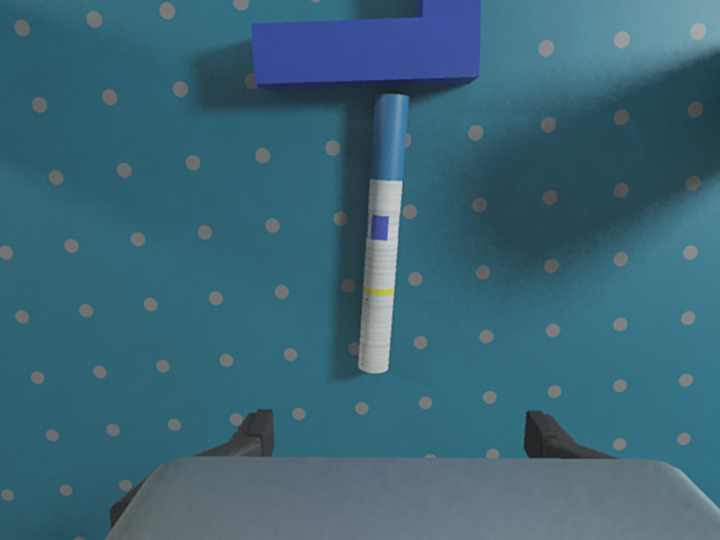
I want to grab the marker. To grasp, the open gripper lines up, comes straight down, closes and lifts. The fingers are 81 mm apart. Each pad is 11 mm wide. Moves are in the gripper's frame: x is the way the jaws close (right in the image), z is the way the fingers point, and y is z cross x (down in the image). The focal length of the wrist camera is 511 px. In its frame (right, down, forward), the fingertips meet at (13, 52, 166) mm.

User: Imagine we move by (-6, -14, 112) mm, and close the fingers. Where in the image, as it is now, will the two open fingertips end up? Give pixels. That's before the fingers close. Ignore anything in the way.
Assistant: (299, 296) and (451, 296)

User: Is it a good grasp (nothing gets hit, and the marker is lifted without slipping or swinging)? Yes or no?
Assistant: Yes

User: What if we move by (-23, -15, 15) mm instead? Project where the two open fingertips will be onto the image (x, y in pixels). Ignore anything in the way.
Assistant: (214, 365) and (447, 366)

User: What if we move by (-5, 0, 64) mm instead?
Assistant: (289, 353) and (470, 354)
